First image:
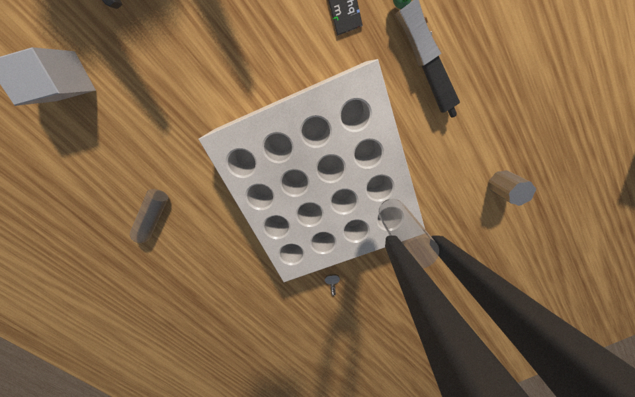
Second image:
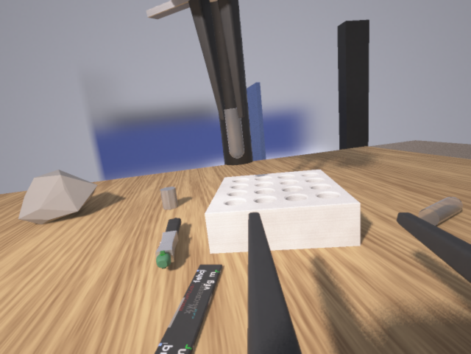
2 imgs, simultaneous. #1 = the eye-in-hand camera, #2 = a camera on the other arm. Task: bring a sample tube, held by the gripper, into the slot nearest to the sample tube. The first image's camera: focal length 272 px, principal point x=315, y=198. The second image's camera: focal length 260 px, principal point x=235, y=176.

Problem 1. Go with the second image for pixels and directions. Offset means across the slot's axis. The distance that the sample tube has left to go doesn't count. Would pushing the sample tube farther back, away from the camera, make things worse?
No
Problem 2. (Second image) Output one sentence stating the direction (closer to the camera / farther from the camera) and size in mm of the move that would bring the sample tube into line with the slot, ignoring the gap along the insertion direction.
Move it 1.7 mm farther from the camera.
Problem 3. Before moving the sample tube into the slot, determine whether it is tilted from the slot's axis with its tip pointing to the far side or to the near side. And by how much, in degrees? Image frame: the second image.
3° to the far side
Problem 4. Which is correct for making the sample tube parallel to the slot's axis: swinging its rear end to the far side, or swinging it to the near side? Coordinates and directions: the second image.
Far side
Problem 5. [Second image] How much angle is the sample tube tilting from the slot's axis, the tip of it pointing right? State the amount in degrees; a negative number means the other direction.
1
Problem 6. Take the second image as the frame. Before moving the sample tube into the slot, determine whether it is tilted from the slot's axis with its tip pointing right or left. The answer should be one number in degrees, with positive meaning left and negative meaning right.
-1
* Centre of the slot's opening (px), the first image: x=380, y=188
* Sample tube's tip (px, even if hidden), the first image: x=389, y=206
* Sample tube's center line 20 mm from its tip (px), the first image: x=400, y=223
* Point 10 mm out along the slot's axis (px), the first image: x=384, y=194
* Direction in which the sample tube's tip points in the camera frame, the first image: [-0.02, -0.37, 0.93]
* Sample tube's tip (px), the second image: x=237, y=157
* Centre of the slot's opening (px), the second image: x=239, y=186
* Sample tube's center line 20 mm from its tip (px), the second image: x=235, y=137
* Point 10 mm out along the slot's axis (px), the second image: x=238, y=176
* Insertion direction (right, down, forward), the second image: [0.10, 0.97, 0.22]
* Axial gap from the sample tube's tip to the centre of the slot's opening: 28.3 mm
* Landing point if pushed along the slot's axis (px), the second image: x=240, y=186
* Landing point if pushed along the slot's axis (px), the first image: x=376, y=187
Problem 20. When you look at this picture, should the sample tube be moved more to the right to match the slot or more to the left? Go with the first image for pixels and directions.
right
